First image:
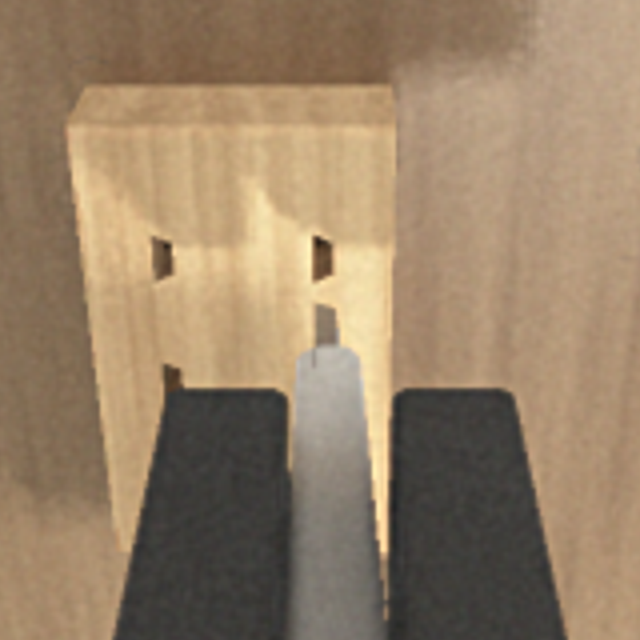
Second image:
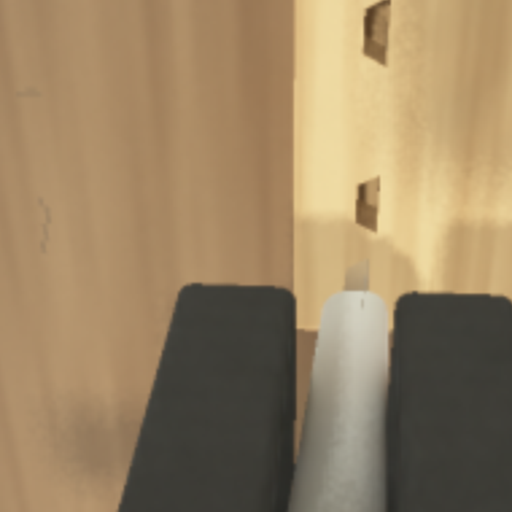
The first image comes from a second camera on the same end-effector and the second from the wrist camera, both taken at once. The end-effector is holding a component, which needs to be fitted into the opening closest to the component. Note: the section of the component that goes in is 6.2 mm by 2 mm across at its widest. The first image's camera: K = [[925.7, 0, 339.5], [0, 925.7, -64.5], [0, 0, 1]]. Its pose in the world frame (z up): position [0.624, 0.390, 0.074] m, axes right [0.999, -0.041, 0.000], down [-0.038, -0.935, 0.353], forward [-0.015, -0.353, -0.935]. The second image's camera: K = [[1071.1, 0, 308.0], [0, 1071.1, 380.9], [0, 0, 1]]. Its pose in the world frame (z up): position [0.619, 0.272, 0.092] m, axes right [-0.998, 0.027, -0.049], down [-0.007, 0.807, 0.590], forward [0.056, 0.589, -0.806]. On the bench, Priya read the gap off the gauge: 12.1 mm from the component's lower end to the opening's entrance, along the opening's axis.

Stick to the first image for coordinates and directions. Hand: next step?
Twist the component 6° clockwise, as seen from its rear end. Shift the component 0.6 mm left and 2.4 mm to the far side. Then slide it straight in.
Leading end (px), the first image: (327, 325)
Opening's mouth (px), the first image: (323, 259)
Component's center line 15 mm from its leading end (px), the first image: (331, 464)
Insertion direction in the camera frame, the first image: [0.00, -0.35, 0.94]
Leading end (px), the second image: (358, 285)
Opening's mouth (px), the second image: (367, 204)
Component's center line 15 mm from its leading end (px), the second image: (350, 381)
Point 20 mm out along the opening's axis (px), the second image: (366, 309)
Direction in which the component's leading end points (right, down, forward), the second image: [0.08, -0.60, 0.80]
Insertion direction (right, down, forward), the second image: [0.05, -0.59, 0.81]
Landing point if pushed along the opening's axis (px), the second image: (359, 225)
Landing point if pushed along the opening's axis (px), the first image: (329, 240)
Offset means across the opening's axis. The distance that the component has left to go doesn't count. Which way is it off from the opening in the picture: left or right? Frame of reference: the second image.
Left
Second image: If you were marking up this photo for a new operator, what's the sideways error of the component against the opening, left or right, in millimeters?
Left, 0.8 mm
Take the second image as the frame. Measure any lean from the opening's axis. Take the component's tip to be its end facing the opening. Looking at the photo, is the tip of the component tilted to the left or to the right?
To the right.
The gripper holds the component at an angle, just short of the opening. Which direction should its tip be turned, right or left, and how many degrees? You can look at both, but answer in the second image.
Left, 2 degrees
